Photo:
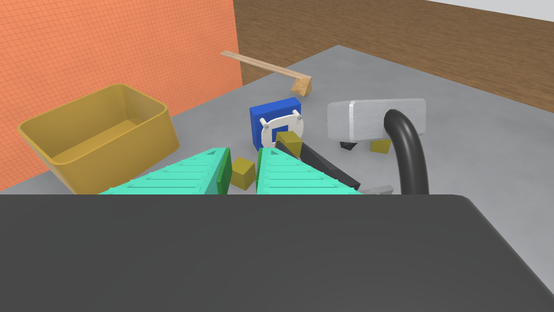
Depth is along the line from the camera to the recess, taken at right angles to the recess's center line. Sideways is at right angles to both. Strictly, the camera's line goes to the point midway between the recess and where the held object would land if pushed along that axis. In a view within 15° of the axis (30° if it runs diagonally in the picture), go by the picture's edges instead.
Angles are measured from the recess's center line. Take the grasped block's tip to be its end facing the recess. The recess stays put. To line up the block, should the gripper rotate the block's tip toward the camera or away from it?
Rotate the tip 8° toward the camera.
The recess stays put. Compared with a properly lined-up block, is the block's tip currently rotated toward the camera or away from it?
The tip is rotated 8° away from the camera.
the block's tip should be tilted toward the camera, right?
yes
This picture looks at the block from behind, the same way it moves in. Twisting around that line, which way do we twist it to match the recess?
Counterclockwise.
